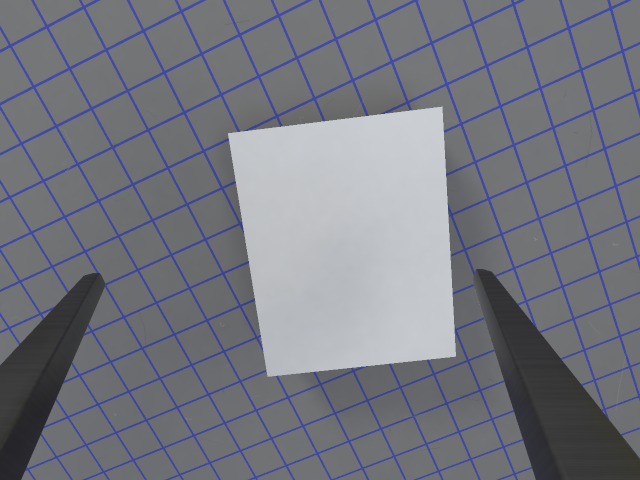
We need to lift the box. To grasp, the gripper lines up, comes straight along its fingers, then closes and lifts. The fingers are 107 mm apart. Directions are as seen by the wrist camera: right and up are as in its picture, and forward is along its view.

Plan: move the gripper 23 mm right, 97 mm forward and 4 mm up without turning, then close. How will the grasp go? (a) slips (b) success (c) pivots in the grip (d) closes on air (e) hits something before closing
b

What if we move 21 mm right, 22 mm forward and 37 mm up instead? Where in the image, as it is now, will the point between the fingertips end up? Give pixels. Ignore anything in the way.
(355, 161)

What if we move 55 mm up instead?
(288, 87)

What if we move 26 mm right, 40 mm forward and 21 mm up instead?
(364, 211)

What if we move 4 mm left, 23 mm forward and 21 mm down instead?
(282, 332)

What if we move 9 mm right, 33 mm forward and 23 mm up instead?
(319, 206)

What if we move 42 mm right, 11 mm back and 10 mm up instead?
(445, 243)

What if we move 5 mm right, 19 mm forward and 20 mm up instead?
(306, 212)

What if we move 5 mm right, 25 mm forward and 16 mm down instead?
(308, 316)
